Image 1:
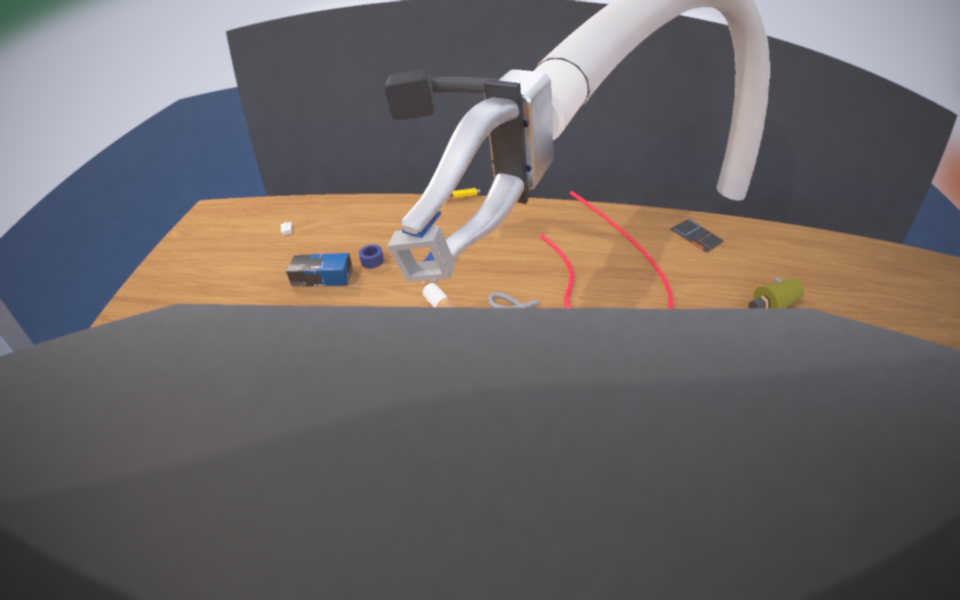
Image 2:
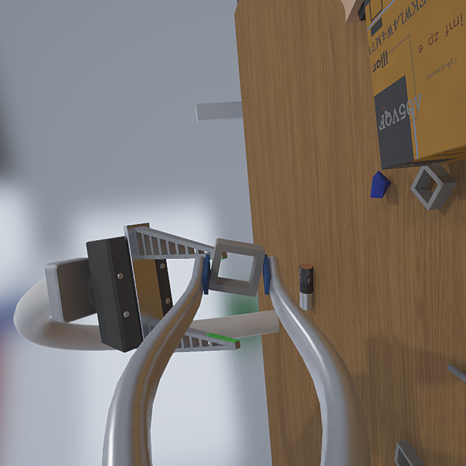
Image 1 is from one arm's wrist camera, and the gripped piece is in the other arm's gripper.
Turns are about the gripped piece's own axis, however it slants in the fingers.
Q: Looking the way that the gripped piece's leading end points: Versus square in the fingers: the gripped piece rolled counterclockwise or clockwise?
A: Clockwise
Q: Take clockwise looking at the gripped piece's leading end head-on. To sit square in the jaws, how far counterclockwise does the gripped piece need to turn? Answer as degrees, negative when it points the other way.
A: -10.7
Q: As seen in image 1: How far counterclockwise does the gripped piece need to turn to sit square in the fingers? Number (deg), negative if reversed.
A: -10.7
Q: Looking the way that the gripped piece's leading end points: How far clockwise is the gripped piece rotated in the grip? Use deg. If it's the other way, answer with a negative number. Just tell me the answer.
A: 10.7
